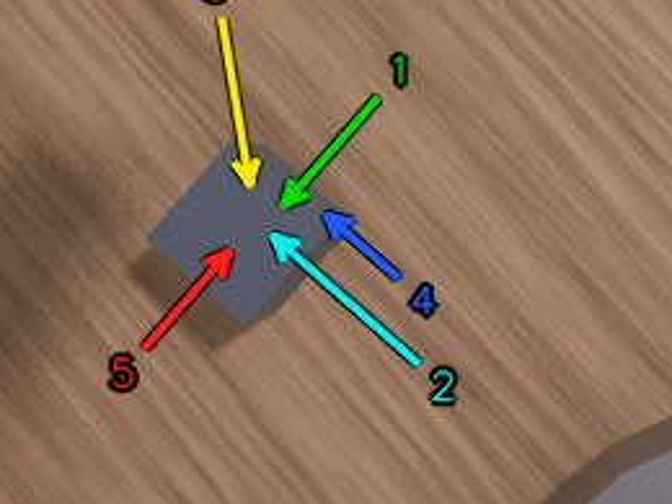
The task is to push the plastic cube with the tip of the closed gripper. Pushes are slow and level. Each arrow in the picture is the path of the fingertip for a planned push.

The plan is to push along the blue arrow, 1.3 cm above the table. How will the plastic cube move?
It slides, and turns counterclockwise by about 15° (seen from above).
